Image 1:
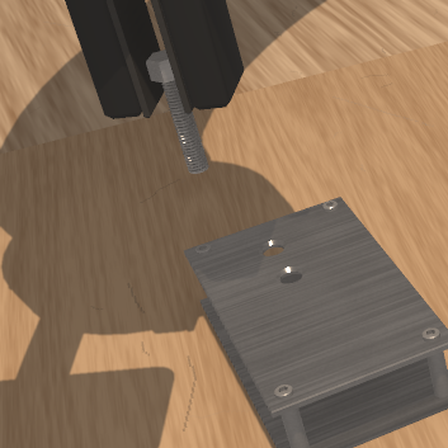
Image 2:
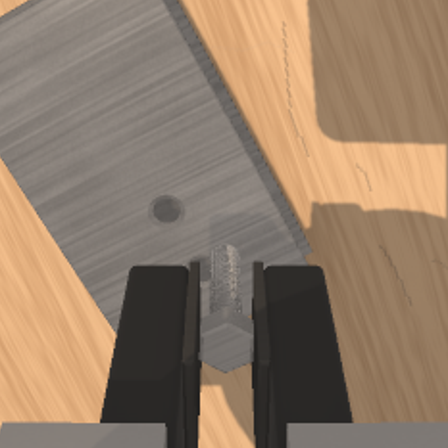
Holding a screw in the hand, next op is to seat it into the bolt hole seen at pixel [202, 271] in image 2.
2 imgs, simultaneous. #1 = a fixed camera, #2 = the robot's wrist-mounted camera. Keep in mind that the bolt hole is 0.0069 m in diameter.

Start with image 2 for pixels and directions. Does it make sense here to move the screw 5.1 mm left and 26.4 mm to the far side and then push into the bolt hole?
No. Tilt the screw's back end 2° to the near side, pivoting on its leading end. Then make that move, and guide it straight in.
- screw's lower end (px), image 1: (198,169)
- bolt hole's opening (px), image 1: (272,247)
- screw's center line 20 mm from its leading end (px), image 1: (179,104)
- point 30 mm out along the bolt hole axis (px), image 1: (249,166)
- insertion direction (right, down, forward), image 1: [0.12, 0.81, 0.57]
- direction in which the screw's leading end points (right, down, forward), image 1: [0.13, 0.83, 0.54]
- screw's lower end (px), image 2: (225,256)
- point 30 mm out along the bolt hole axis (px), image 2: (199,330)
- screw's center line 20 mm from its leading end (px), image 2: (225,306)
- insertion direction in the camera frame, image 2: [0.00, -0.50, 0.86]
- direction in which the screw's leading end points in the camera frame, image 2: [-0.01, -0.54, 0.84]
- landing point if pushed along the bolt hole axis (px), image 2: (225,177)
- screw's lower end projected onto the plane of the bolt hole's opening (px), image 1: (237,296)

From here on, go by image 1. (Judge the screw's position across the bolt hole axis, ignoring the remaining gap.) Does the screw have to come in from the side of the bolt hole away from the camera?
No

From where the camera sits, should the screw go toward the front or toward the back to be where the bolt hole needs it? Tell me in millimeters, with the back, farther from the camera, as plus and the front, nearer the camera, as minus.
+22.8 mm
